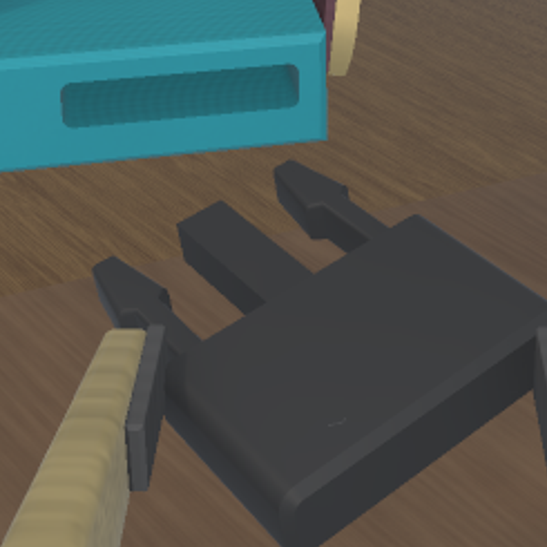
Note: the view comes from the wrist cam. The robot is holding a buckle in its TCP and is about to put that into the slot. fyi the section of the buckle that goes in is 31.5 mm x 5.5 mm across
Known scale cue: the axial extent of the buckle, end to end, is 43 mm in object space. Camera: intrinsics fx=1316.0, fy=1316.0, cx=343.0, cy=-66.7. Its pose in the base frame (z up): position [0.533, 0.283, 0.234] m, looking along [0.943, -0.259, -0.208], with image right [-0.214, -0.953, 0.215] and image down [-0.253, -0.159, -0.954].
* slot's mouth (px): [182, 95]
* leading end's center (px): [200, 228]
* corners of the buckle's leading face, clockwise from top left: [91, 266], [293, 157], [299, 193], [100, 304]
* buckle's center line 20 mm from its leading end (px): [297, 310]
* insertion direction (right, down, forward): [-0.19, -0.34, 0.92]
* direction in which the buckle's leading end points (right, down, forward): [-0.61, -0.28, 0.75]
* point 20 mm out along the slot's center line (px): [195, 168]
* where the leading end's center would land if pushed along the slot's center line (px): [181, 115]
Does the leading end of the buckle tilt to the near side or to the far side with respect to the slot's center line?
near side
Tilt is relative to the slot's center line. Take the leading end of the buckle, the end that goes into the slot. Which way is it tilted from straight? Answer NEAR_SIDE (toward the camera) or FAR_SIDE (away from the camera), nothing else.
NEAR_SIDE
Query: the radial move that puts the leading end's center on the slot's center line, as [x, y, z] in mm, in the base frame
[-0.3, 0.5, 3.0]
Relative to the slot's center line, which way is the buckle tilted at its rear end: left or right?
right
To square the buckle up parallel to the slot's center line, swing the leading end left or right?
right
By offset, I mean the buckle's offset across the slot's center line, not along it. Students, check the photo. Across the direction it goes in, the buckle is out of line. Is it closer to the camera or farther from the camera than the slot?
Farther
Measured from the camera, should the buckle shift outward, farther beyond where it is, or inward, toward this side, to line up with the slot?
Inward
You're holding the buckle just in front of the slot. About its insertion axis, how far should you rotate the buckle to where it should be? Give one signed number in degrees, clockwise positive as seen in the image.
+9°
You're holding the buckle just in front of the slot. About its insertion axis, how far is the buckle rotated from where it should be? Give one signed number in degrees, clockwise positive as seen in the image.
-9°
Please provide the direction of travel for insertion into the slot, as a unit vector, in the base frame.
[1.00, 0.00, 0.09]
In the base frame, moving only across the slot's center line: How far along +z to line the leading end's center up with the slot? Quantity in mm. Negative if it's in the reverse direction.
3
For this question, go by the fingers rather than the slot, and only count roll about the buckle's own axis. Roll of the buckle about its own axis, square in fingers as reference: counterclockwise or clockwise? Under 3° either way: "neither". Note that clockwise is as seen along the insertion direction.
counterclockwise
